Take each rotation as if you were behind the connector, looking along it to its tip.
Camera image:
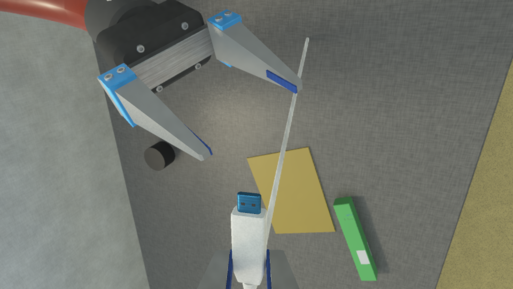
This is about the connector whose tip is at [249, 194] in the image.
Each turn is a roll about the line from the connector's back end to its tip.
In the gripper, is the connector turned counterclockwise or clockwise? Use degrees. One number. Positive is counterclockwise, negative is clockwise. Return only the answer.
11.4
